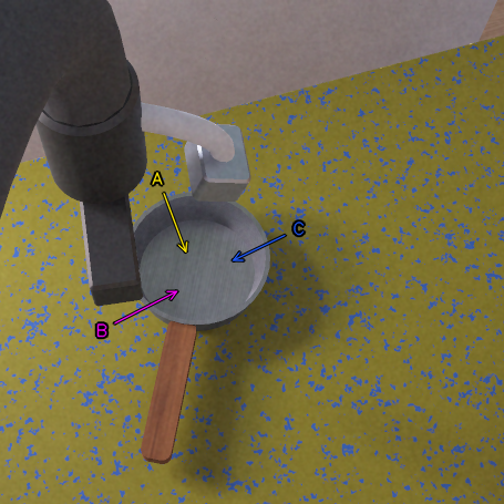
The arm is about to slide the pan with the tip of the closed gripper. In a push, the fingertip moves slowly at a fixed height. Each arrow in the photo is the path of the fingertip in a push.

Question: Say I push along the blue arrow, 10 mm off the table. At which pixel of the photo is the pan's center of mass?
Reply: (194, 278)

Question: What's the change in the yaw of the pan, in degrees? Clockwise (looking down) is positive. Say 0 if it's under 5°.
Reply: 0
